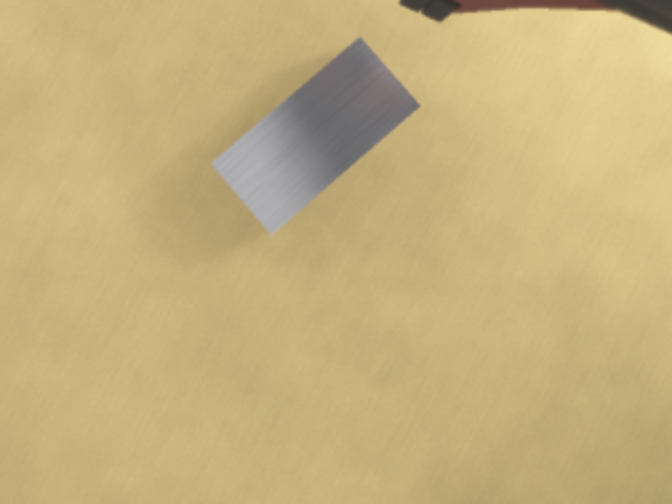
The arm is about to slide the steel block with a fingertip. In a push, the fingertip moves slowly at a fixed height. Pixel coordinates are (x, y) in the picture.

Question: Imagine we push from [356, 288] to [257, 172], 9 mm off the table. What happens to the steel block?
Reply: It slides, and turns clockwise by about 35° (seen from above).
